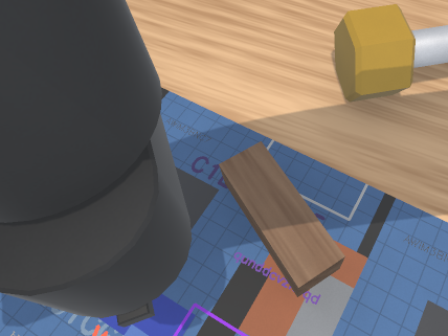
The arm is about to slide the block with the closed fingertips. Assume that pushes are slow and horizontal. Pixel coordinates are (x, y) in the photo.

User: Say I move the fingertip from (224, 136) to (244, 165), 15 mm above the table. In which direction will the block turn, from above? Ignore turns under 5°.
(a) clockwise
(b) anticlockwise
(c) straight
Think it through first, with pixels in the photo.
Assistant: In the photo, it goes mostly down.
The center of mass is at (278, 216).
The push's line passes through the center of mass.
Pushing down, through the center of mass, slides it with almost no turn.
Answer: c
